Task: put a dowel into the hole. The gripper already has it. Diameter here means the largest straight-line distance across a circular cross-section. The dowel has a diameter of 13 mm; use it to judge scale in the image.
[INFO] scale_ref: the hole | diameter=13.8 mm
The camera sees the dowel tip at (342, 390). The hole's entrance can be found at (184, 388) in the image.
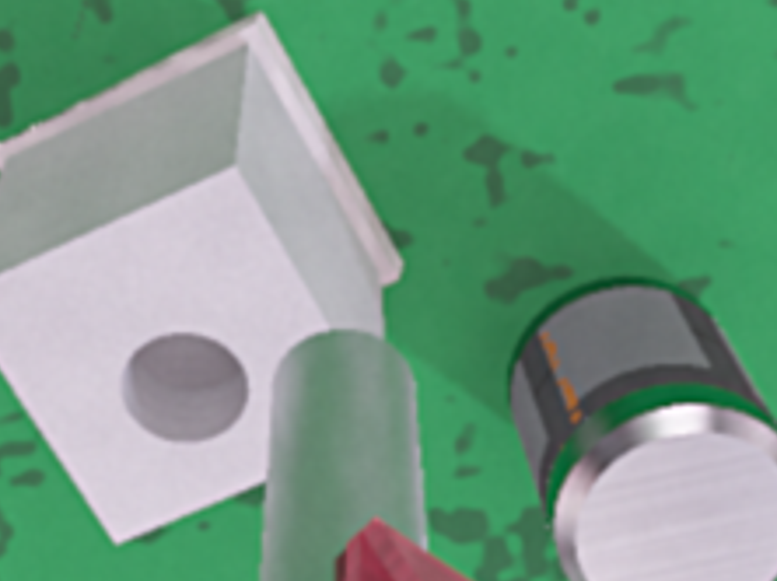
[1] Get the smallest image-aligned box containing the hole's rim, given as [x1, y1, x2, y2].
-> [120, 332, 249, 443]
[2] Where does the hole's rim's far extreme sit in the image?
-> (182, 443)
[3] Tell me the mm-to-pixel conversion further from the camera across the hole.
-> 8.0
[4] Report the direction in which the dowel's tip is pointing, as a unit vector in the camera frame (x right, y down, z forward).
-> [0.02, -0.35, 0.94]
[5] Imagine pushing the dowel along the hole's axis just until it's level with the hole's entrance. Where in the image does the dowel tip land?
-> (341, 260)
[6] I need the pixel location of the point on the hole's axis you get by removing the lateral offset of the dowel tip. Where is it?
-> (165, 532)
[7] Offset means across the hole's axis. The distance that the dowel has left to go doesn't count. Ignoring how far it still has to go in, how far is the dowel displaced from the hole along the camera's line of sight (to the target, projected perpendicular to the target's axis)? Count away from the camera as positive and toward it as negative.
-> -17 mm
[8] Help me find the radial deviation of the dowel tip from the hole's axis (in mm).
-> 23
